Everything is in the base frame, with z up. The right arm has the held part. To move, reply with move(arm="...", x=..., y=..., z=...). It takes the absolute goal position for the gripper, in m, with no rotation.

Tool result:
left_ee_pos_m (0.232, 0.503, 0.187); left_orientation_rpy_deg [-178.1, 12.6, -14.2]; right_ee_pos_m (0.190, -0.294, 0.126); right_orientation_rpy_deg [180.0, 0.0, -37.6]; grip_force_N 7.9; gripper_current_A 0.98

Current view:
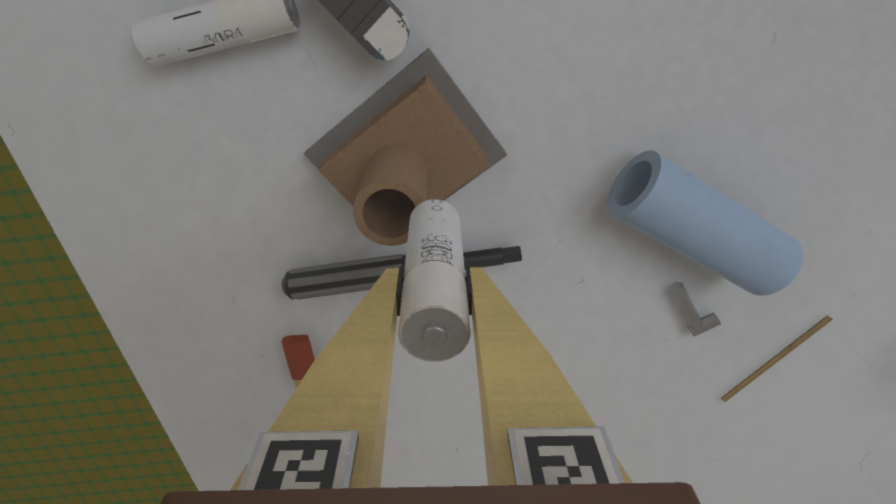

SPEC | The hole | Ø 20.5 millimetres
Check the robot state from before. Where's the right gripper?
(0.190, -0.294, 0.126)
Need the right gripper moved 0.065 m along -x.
move(arm="right", x=0.125, y=-0.294, z=0.126)
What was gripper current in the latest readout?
0.98 A
